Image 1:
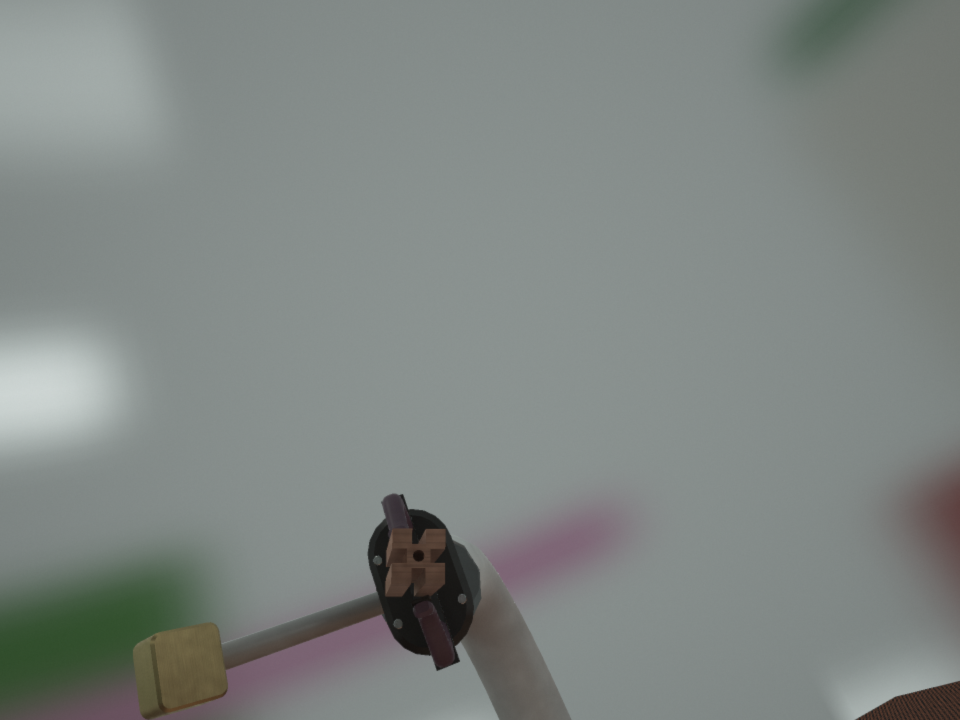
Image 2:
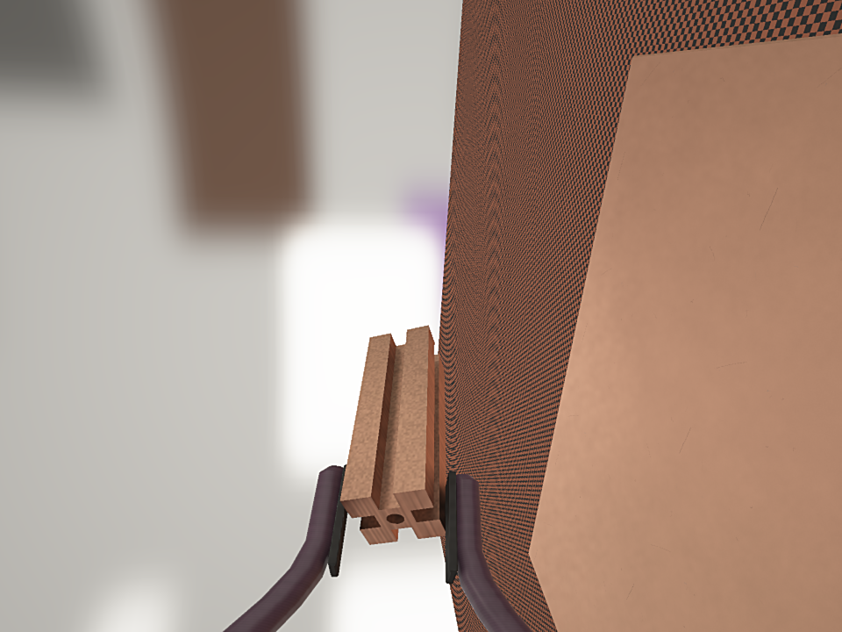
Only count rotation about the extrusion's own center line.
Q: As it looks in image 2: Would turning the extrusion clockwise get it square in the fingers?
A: yes

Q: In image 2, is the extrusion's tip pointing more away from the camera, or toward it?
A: away

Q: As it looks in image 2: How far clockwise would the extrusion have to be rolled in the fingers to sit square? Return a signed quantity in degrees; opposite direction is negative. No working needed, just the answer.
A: 20

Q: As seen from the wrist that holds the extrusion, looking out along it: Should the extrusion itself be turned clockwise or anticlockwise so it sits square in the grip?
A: clockwise

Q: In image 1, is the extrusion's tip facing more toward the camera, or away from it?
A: toward
